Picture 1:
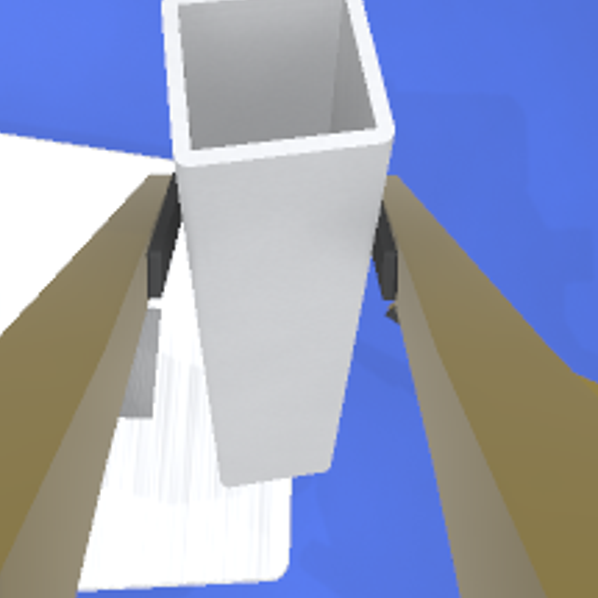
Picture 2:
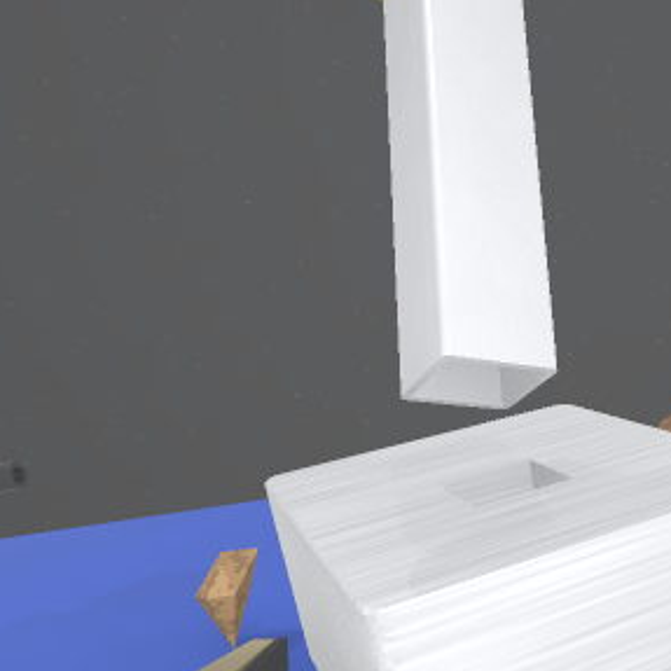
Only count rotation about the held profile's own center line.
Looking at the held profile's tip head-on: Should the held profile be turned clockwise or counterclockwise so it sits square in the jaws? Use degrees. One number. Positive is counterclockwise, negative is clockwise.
8
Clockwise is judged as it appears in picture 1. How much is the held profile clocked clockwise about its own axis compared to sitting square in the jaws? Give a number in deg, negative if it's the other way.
-8
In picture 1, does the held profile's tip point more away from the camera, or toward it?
away
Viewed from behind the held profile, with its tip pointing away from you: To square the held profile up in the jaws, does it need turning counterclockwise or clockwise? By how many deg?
8° clockwise
